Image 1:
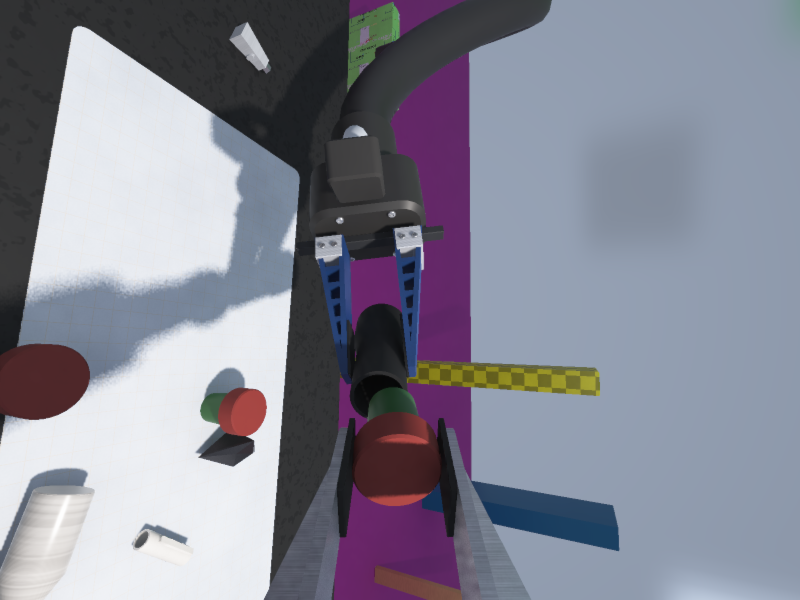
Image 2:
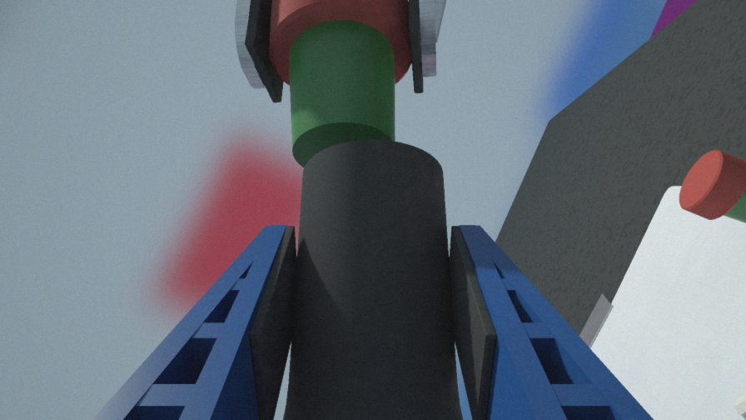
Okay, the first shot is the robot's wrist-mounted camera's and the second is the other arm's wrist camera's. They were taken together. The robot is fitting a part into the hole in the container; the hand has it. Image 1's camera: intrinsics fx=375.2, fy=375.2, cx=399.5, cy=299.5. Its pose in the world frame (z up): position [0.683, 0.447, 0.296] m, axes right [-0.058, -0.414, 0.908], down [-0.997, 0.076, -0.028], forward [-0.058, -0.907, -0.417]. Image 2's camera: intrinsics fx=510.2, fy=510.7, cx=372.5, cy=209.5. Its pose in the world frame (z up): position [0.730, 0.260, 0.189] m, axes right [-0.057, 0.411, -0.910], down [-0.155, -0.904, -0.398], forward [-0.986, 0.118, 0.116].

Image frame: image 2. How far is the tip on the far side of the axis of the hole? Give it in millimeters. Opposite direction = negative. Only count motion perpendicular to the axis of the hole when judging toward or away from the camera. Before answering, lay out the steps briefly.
Image 2: tip at (344, 152), hole at (372, 178)
Image 1: tip at (392, 407), hole at (378, 396)
Let g be the gap along the axis, d the offset away from image 2's camera, and s the offset to the right in image 2
s ≈ -6.5 mm
In image 2 it looks 5.8 mm out along the axis: 0.87 g - 0.49 d - 0.02 s = 5.8
In image 1 it looks 5.0 mm out along the axis: 0.56 g + 0.81 d + 0.16 s = 5.0
Solving: g = 7.7 mm, d = 2.1 mm
So: 2.1
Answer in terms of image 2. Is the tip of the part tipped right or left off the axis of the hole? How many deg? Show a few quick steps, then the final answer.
Tip at (344, 152)
30 mm back along its center line: (341, 51)
If it were straight, that would be at (347, 50)
The difference has a component of 5.2 px left
At about 3.97 px/mm, that's 5.2 / 3.97 = 1.3 mm
Its tail end leans asin(1.3 / 30) = 2° that way, so its tip points right
So: right, 2°
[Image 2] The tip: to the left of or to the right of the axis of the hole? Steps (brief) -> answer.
Tip at (344, 152), hole at (372, 178)
Gap along the axis ≈ 7.8 mm
Pushed straight in, it lands at (343, 182)
Its miss has a component of 29.7 px left
Scale that way ≈ 4.58 px/mm
Offset = 29.7 / 4.58 = 6.5 mm
So: left
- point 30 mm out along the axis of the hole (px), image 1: (377, 436)
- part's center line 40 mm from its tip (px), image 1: (397, 468)
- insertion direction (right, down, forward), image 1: [-0.03, -0.34, 0.94]
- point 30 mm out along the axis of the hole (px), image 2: (372, 69)
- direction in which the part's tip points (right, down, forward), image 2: [0.04, 0.90, -0.43]
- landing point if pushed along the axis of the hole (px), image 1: (391, 398)
